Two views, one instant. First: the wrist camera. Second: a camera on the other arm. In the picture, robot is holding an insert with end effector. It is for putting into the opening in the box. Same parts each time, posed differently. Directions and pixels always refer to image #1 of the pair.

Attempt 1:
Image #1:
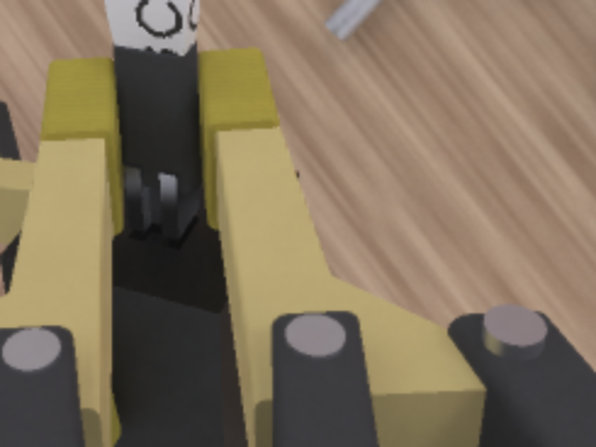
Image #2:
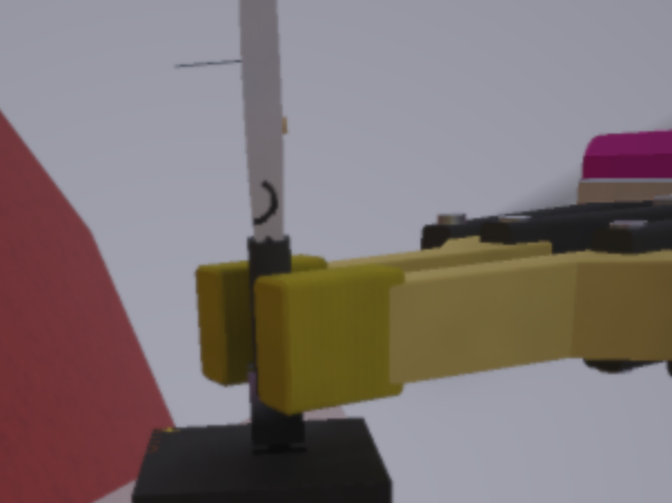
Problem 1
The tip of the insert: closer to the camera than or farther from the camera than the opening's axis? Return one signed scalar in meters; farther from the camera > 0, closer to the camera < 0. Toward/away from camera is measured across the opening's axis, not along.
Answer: 0.000

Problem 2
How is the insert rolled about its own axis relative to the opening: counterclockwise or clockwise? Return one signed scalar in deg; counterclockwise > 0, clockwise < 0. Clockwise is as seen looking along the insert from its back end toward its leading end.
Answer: 0.0

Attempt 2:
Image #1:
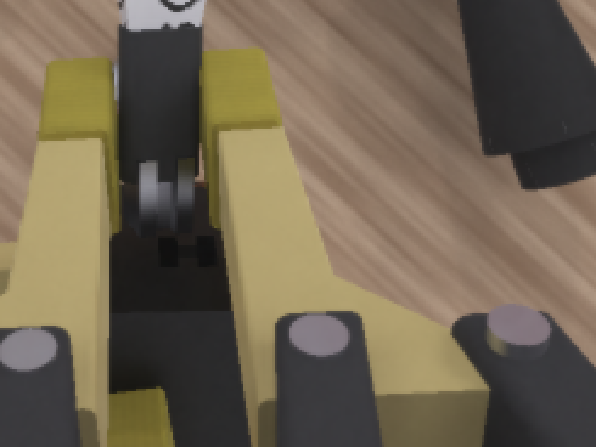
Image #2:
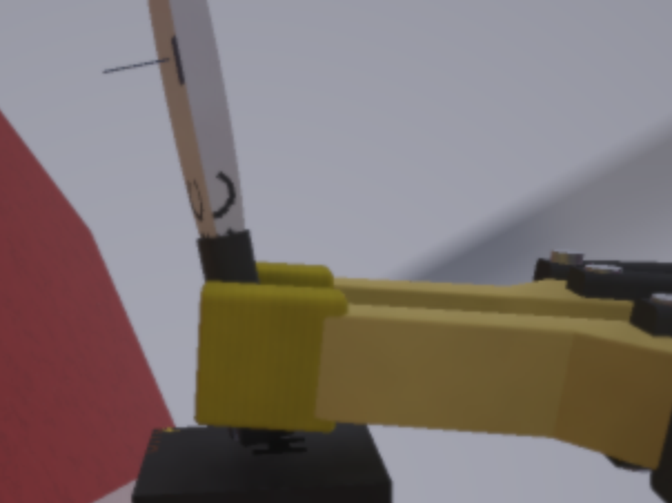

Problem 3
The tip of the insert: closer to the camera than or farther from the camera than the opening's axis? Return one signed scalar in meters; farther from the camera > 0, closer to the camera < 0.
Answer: 0.002

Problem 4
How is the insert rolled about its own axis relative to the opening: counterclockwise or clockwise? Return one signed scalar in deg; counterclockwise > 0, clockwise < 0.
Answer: 16.5

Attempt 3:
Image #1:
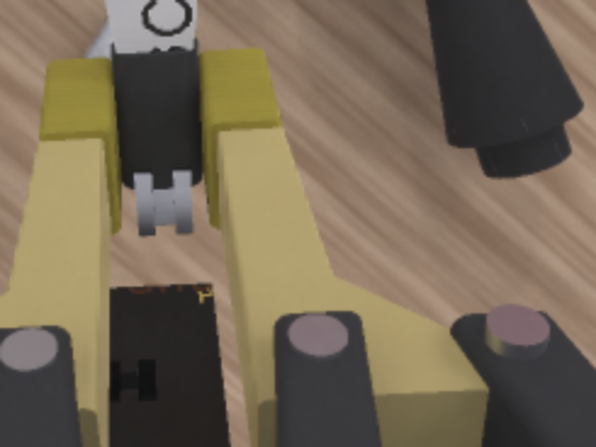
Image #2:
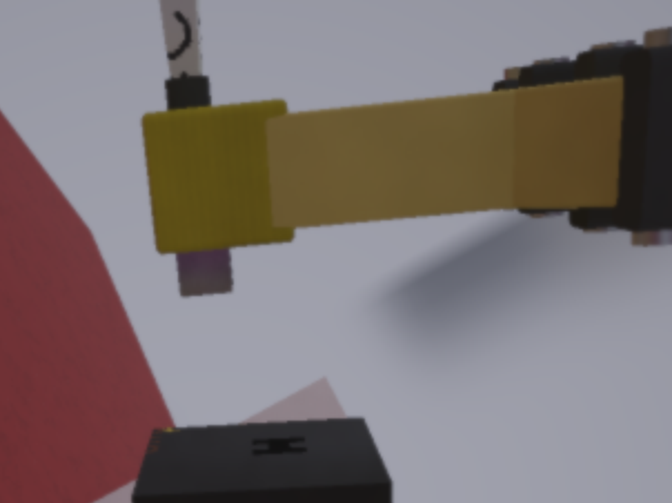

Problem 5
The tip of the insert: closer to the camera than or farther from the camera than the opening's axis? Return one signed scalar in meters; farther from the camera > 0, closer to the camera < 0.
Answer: 0.008

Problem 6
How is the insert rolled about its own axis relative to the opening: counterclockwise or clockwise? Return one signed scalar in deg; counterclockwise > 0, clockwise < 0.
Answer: 0.0

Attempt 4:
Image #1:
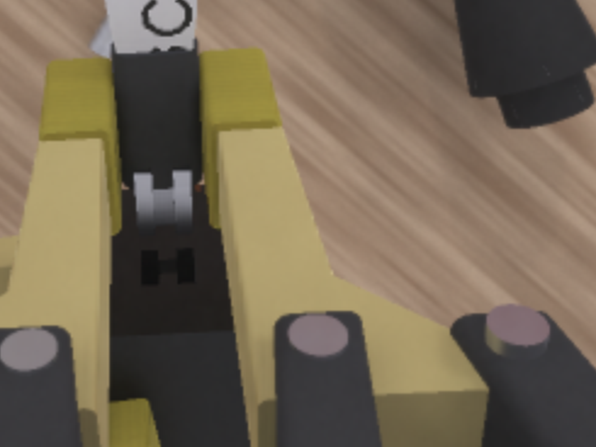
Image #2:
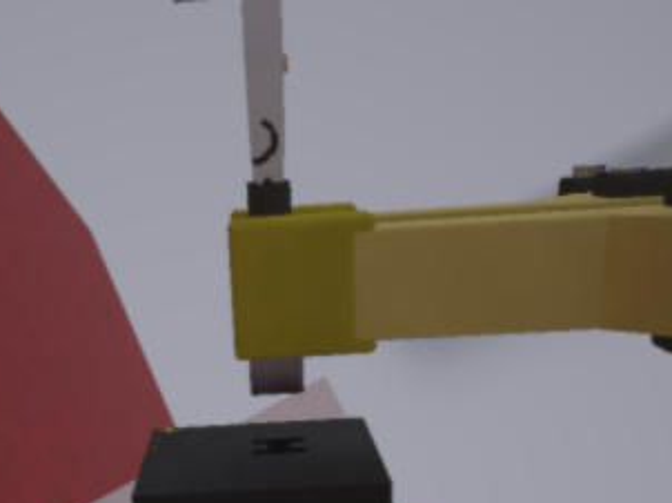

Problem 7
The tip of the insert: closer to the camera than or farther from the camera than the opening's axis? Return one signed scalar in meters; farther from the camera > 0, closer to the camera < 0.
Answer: 0.000

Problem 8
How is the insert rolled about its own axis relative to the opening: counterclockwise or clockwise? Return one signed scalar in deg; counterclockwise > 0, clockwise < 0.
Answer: 0.0

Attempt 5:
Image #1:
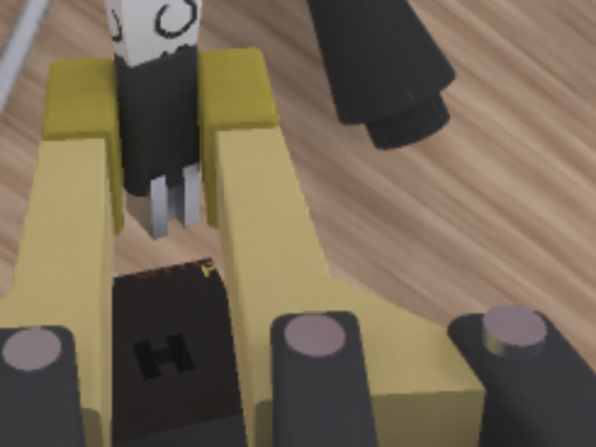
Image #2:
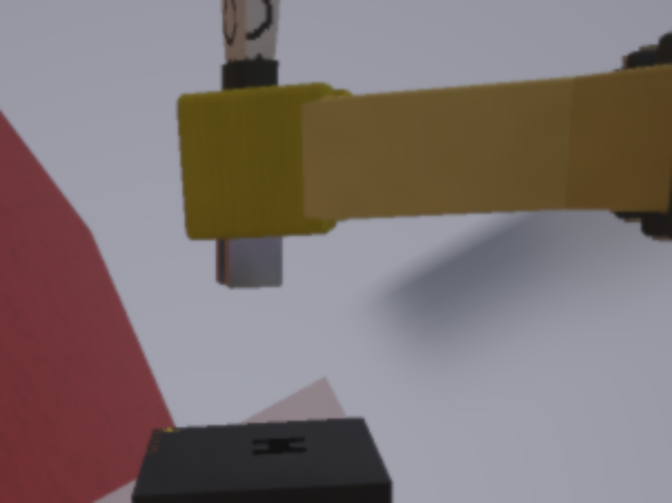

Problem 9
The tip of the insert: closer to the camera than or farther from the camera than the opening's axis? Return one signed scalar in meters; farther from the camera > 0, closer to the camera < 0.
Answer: 0.003

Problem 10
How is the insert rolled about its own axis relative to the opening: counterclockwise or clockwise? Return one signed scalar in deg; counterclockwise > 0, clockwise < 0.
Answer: 15.9
